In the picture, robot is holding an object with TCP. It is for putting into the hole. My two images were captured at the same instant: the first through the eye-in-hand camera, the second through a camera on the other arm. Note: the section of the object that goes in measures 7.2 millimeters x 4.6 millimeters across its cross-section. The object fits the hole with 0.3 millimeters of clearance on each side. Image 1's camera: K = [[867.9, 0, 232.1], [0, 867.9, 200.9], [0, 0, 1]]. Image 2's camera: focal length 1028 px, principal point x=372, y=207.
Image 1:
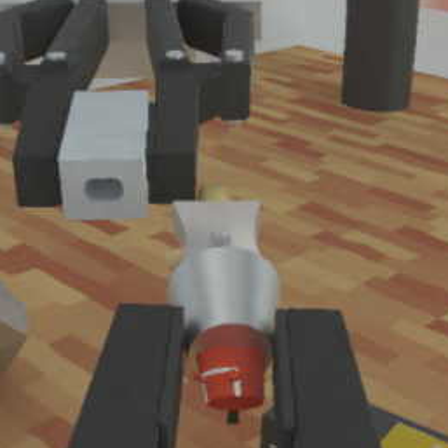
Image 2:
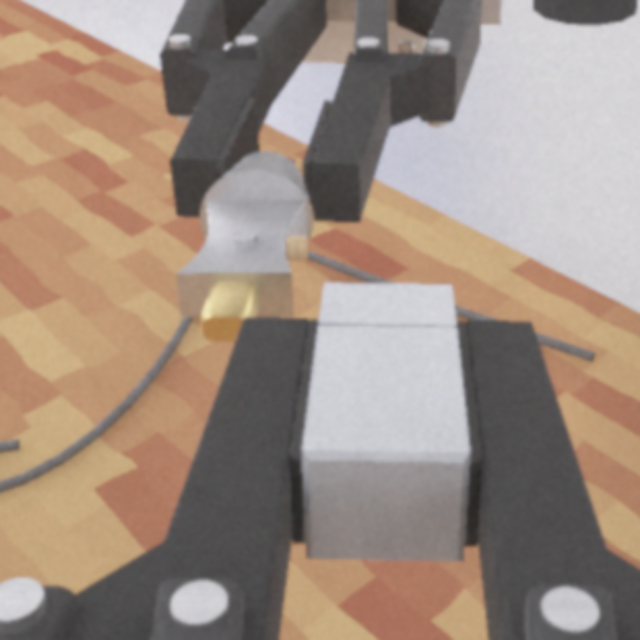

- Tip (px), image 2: x=225, y=329
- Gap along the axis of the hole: 0.9 mm

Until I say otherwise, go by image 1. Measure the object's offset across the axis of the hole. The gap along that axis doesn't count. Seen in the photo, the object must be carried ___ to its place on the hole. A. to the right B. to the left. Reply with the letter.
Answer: B
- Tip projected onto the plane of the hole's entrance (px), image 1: x=213, y=191
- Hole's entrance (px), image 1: x=103, y=189
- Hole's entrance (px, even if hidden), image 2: x=387, y=329
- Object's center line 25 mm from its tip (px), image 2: x=249, y=247
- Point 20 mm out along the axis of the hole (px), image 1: x=96, y=242

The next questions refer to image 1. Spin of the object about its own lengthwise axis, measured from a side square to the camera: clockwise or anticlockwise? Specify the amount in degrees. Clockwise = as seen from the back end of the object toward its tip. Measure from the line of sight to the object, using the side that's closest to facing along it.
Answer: 6 degrees clockwise

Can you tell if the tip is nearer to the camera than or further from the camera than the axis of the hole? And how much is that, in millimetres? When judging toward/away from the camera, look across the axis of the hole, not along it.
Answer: 0.0 mm
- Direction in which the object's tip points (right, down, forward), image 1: [-0.07, -0.48, 0.87]
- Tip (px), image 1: x=214, y=193
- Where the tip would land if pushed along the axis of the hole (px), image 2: x=224, y=332
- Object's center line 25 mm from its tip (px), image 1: x=221, y=261
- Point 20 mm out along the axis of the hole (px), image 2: x=388, y=260

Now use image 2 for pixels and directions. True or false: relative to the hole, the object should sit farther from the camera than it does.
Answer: False

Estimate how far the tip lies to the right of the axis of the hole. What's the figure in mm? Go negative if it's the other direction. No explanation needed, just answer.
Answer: -21.6

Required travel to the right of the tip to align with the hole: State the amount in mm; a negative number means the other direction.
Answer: 21.6
